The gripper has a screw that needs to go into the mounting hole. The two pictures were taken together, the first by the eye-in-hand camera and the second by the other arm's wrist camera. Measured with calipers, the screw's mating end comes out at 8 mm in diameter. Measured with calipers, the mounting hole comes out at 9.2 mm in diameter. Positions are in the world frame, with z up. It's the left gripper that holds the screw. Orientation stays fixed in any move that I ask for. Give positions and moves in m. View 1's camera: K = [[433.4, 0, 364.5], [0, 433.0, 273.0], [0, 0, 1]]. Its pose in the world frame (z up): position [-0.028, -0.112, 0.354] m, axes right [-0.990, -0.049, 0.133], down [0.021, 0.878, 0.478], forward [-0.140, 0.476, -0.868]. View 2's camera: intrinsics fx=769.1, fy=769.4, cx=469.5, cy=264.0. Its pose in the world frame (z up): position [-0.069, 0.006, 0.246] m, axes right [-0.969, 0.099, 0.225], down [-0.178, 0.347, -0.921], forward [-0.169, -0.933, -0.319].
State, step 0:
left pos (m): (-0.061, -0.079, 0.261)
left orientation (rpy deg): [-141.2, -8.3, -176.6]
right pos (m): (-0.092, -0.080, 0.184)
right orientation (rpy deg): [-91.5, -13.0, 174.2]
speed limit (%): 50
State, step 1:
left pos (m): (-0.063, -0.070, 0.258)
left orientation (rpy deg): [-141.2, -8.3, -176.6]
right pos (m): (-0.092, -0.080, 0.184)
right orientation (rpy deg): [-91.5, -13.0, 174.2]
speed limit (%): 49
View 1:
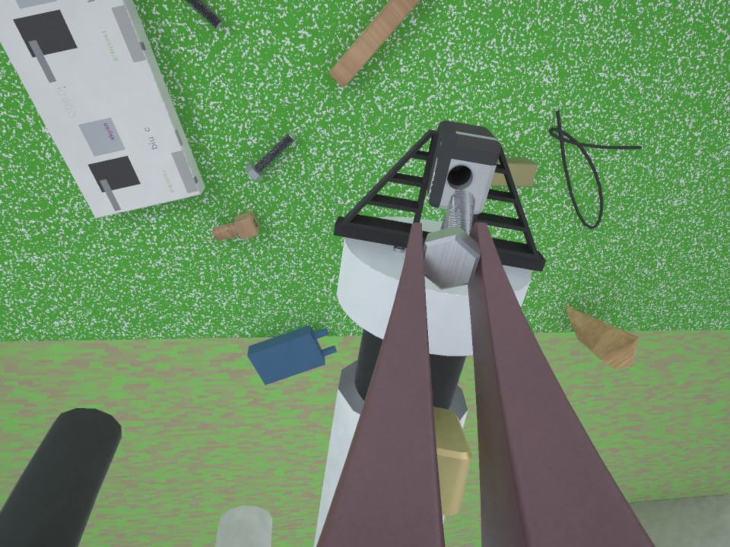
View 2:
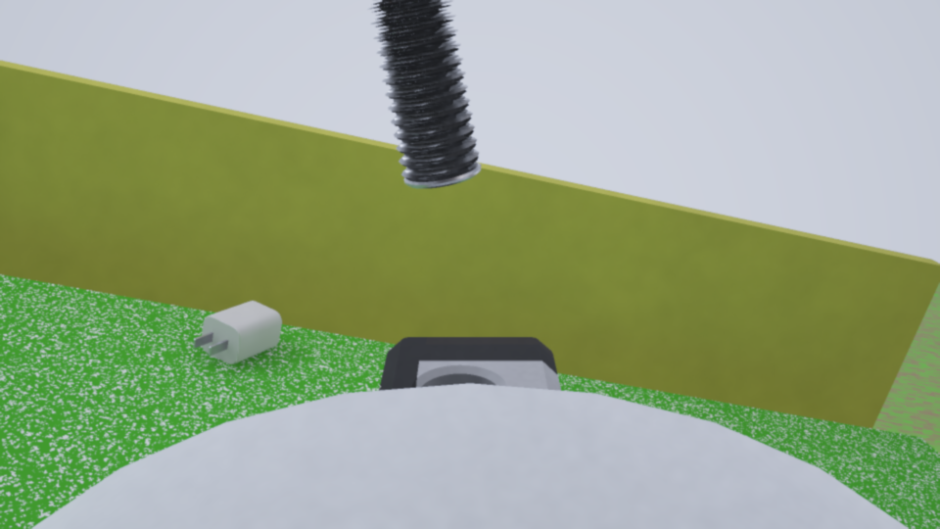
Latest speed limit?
49%
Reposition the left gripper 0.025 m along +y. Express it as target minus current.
(0.000, 0.025, 0.000)
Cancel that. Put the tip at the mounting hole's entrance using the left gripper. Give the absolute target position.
(-0.070, -0.071, 0.235)
